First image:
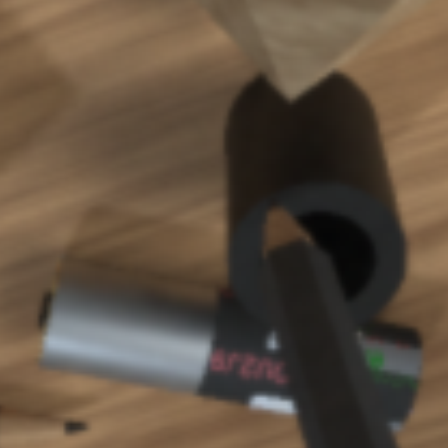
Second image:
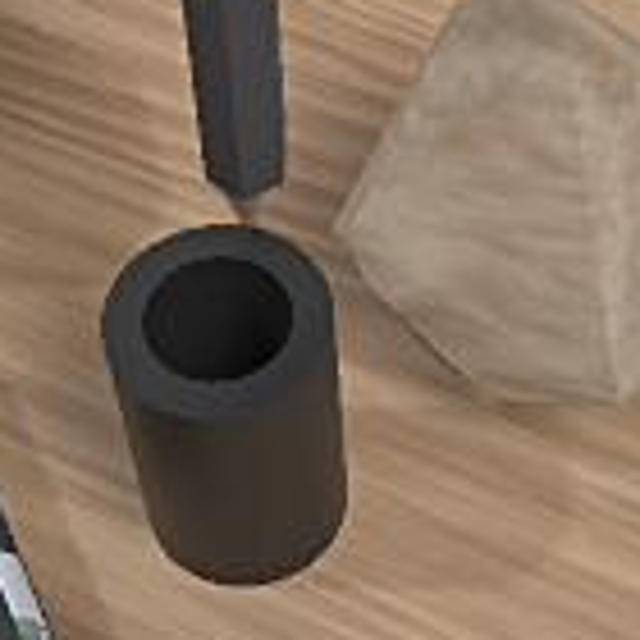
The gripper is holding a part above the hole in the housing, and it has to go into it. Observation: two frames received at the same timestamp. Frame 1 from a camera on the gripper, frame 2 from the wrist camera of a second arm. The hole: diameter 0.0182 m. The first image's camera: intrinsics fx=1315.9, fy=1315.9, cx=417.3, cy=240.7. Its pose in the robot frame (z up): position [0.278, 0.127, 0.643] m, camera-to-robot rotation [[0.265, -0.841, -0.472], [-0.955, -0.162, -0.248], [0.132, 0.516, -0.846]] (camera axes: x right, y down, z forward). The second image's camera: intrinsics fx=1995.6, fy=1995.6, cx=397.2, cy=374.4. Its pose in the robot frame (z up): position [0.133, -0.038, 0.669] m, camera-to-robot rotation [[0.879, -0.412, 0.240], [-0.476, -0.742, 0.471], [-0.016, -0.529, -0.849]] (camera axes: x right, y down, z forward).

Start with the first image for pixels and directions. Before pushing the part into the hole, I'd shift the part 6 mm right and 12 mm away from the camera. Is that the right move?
Not yet. Swing the part's back end 7° left and 4° towards the camera, pivoting on its leading end. Then make that move, and slide it straight in.

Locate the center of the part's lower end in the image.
(272, 201)

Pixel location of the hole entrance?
(318, 262)

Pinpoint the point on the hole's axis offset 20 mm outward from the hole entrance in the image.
(328, 336)

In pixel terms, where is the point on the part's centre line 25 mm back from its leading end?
(304, 301)

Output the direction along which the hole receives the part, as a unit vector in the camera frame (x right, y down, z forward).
[-0.13, -0.52, 0.85]

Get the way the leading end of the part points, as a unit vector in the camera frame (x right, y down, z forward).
[-0.26, -0.56, 0.78]

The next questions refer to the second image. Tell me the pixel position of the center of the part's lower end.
(252, 232)

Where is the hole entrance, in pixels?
(217, 318)

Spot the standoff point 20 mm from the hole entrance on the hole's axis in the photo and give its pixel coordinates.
(201, 219)

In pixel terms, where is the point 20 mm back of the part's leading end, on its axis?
(244, 150)

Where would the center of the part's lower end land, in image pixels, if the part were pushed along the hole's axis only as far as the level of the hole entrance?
(252, 232)

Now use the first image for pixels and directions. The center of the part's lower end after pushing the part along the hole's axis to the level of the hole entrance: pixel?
(272, 200)
